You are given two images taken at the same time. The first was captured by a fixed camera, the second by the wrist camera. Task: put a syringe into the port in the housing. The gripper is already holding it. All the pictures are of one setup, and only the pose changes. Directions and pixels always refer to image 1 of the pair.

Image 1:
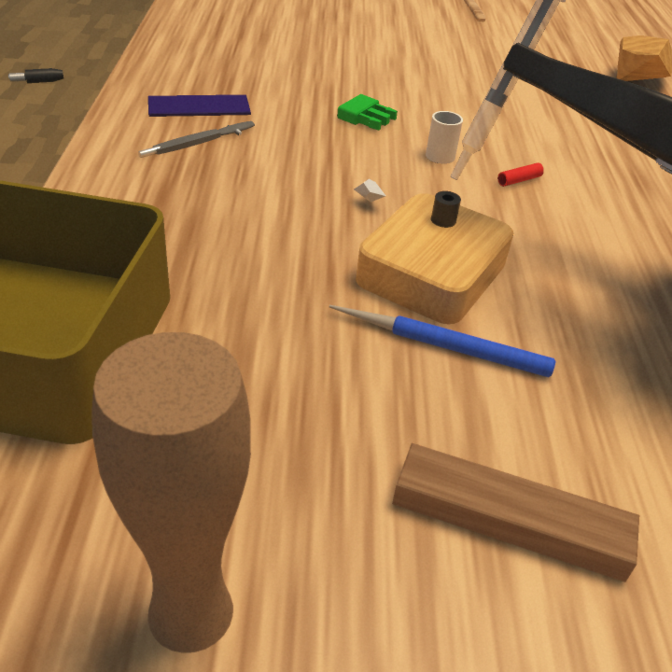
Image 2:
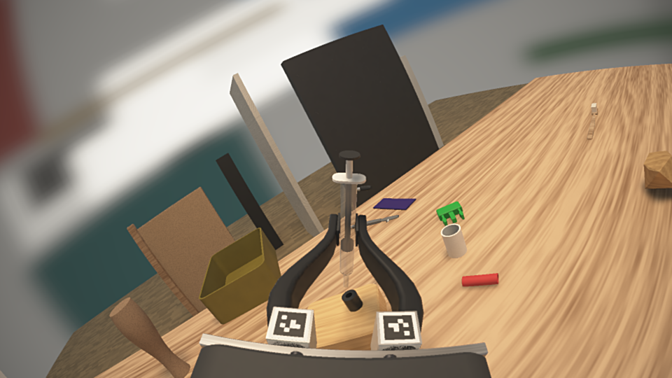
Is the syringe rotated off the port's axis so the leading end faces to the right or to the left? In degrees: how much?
left, 16.7 degrees
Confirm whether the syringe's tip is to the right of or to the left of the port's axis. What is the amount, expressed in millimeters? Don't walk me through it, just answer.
right, 1 mm
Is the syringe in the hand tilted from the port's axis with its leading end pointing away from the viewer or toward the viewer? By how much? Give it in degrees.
toward, 23.2 degrees
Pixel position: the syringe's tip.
(453, 178)
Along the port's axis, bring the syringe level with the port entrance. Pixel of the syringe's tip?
(450, 195)

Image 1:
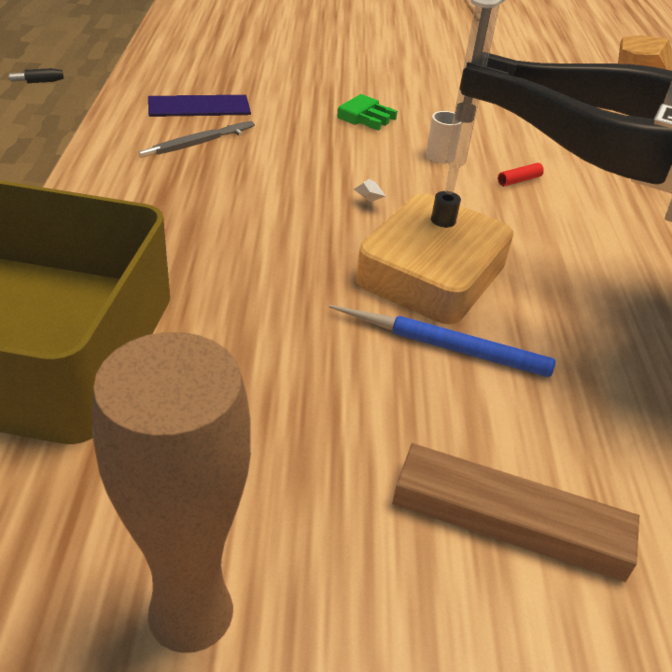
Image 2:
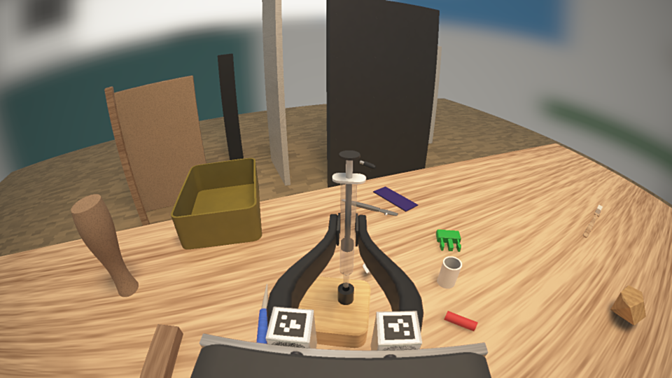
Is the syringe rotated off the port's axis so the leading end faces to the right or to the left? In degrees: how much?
0.0 degrees
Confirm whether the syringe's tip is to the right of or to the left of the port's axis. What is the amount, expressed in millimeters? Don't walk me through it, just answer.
0 mm
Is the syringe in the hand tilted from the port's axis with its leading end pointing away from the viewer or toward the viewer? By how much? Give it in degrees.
0.0 degrees
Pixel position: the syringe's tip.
(449, 192)
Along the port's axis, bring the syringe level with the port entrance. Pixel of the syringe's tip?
(448, 197)

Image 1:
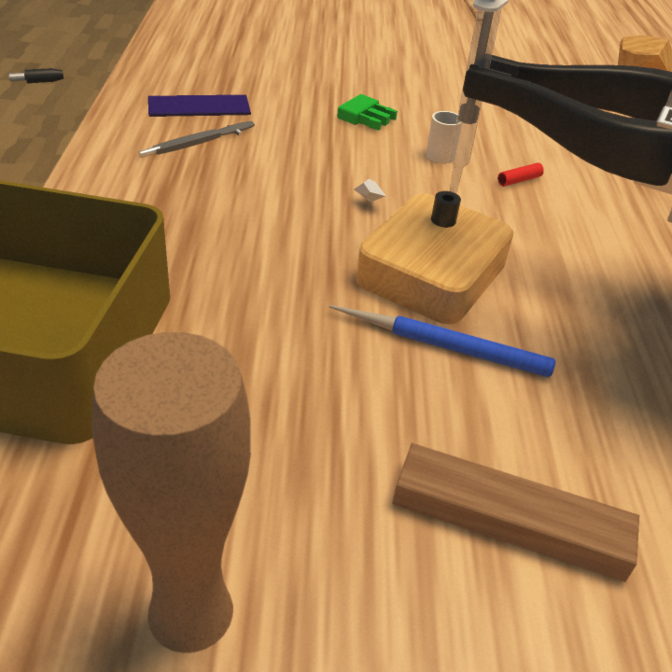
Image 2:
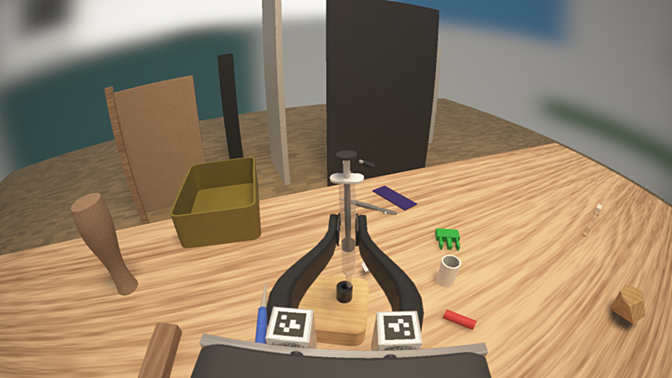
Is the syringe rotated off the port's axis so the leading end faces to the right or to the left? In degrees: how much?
right, 0.5 degrees
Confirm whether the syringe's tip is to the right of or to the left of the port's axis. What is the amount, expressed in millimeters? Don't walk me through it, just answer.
right, 2 mm
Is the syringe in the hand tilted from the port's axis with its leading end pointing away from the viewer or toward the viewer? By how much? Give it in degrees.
away, 2.2 degrees
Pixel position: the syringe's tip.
(453, 191)
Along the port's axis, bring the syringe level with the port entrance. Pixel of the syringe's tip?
(452, 195)

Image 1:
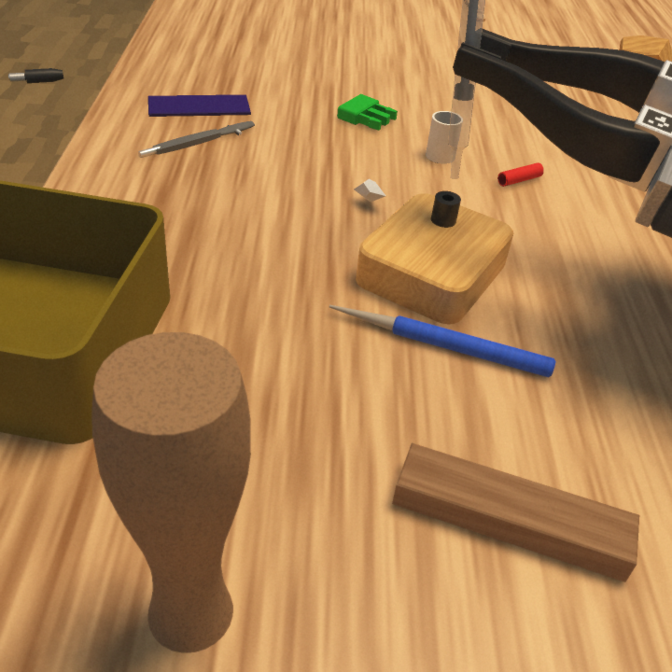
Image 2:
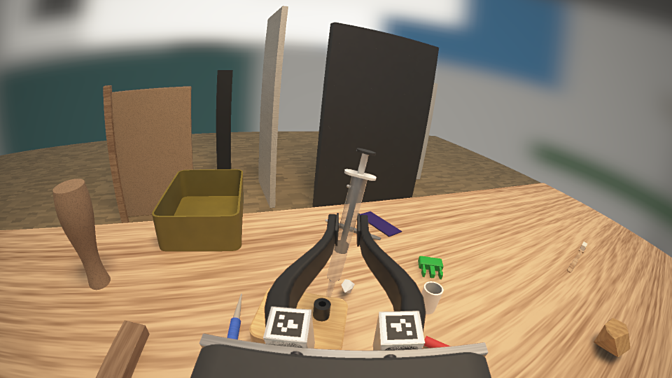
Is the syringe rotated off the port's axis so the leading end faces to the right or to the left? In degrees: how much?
right, 5.1 degrees
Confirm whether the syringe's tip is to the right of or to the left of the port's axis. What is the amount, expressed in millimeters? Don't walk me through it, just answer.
right, 1 mm
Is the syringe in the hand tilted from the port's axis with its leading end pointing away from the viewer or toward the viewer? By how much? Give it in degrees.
toward, 8.1 degrees
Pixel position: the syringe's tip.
(454, 177)
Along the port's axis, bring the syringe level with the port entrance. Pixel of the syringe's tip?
(450, 194)

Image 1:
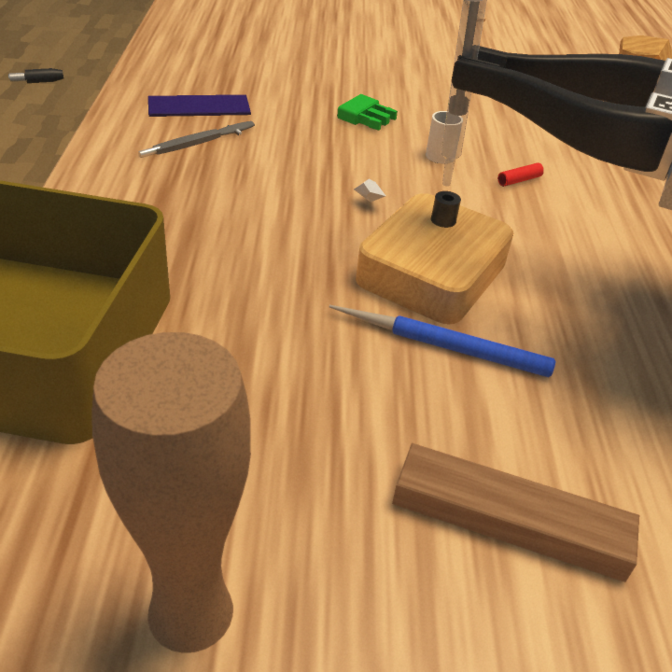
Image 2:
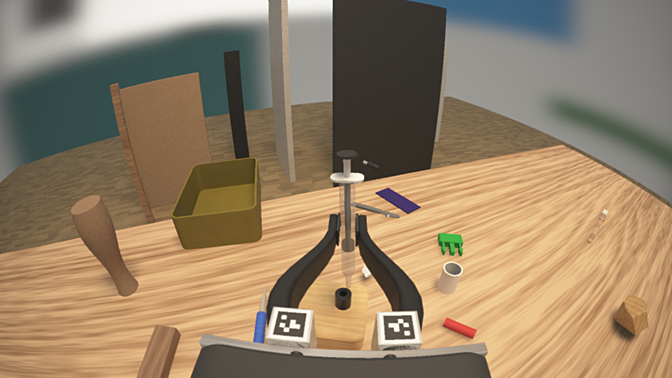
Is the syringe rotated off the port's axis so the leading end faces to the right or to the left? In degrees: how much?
right, 2.2 degrees
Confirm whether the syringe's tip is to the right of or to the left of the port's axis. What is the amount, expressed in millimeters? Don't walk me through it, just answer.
left, 2 mm
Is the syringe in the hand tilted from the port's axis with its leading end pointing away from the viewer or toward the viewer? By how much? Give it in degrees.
away, 1.5 degrees
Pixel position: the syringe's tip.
(446, 184)
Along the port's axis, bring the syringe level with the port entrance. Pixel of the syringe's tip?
(444, 192)
